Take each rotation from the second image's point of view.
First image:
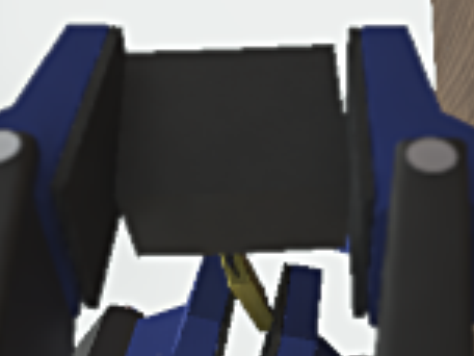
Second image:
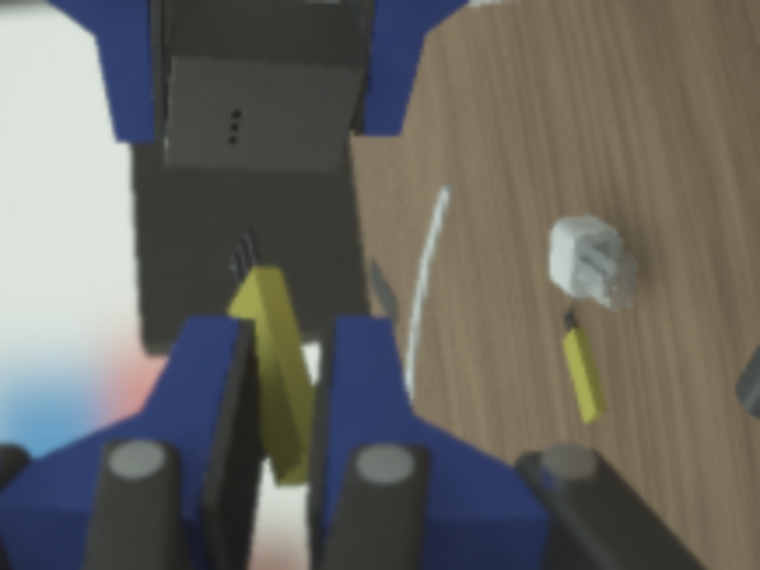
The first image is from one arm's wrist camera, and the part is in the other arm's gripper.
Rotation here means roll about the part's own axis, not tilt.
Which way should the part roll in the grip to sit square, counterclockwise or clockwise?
Counterclockwise
